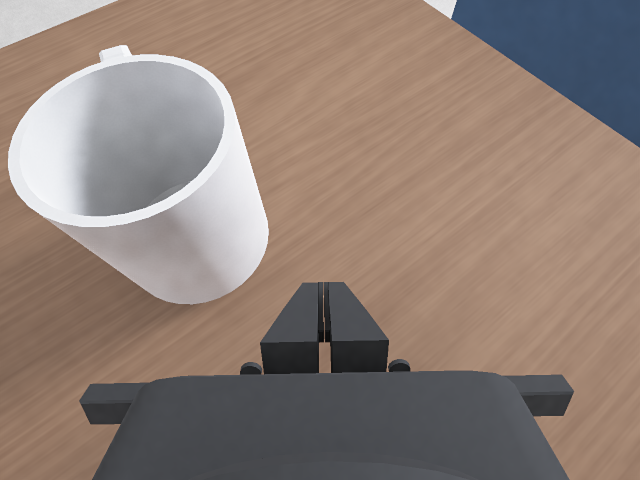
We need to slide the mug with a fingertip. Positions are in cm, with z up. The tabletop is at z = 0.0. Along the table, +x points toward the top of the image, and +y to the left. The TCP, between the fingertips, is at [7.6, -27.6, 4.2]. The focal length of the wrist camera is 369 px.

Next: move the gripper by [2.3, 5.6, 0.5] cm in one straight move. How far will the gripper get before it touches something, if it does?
About 3.7 cm
